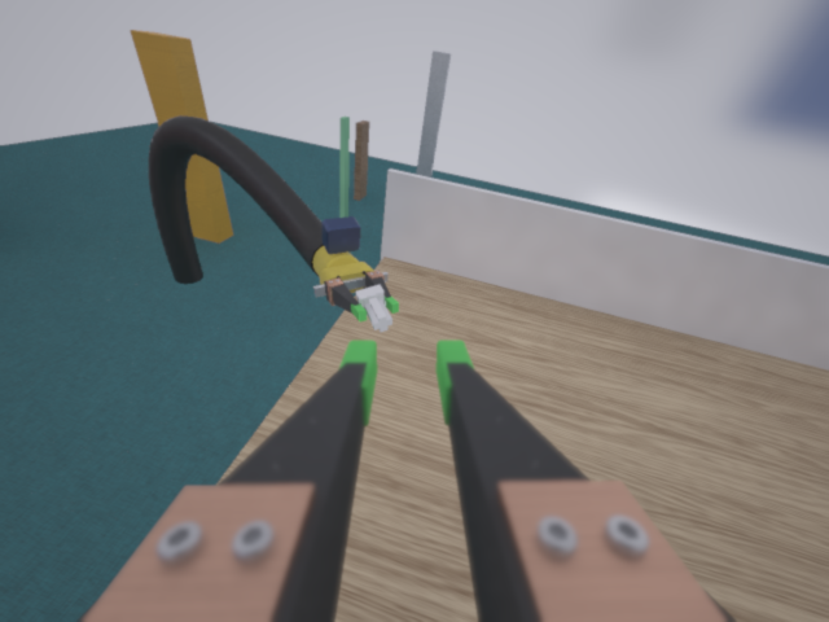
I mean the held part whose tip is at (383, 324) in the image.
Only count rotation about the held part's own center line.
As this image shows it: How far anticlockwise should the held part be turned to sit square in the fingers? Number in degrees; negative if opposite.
-9
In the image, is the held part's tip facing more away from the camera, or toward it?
toward
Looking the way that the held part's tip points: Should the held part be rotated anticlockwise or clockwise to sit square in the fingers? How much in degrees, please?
anticlockwise, 9 degrees
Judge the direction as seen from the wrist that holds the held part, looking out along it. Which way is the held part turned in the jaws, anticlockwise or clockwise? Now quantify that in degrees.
clockwise, 9 degrees
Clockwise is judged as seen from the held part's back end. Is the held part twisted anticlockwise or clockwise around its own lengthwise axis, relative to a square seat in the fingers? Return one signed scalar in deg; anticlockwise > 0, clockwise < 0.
-9
